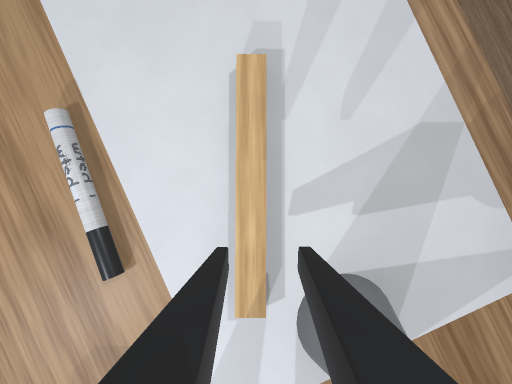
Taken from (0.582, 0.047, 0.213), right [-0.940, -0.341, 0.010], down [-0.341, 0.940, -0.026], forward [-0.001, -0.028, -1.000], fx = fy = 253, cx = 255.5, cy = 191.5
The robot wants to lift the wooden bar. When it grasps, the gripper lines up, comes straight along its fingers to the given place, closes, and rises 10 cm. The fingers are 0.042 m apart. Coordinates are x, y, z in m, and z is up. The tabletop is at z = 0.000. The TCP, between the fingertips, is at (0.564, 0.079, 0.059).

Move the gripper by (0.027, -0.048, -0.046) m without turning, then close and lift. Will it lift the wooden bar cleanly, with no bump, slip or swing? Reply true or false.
true

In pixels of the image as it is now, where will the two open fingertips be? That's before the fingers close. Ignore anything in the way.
(222, 175) and (275, 175)
